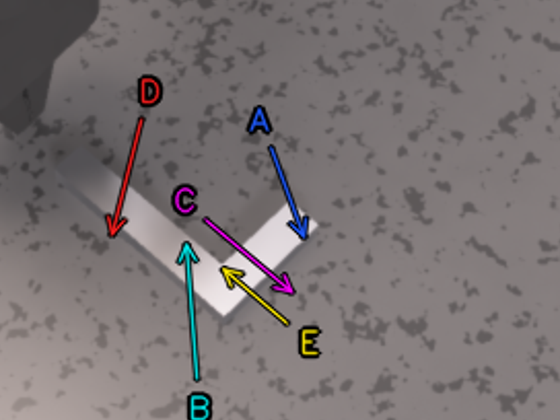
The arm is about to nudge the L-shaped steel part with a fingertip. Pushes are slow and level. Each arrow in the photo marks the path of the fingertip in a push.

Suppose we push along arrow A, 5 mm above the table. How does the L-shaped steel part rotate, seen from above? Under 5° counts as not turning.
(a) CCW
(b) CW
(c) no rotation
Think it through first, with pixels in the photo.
The push goes from (271, 147) to (303, 236).
In the photo, it goes mostly down.
The center of mass is at (185, 238).
The push's line passes right of the center of mass.
Pushing down, right of the center of mass, turns it clockwise.
Answer: b
